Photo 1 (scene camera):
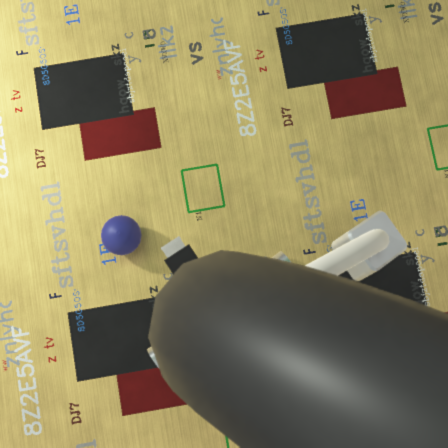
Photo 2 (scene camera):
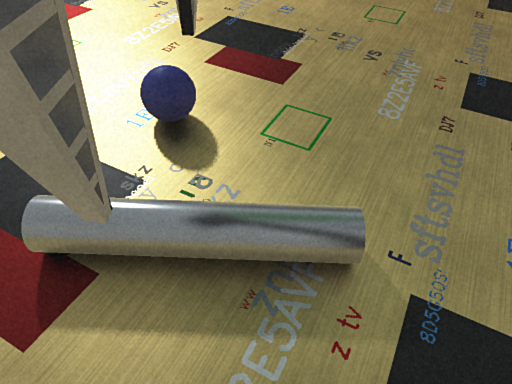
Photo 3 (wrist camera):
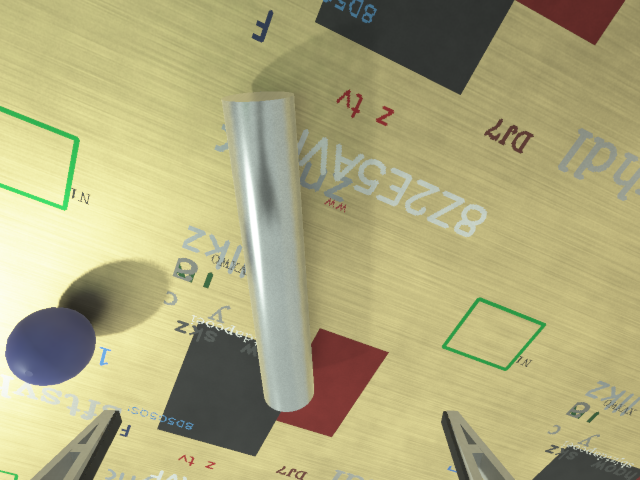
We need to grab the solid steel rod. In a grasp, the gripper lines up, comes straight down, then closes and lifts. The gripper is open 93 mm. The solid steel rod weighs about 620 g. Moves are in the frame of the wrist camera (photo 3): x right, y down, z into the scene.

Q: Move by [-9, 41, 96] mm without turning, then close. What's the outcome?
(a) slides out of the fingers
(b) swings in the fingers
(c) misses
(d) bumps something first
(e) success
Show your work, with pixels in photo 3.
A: Open fingertips: [192, 416] and [370, 416]
Their height above the table: 19 mm
Way in: clear.
Between the pads: nothing. They close 9 mm to the side of it.
Answer: c
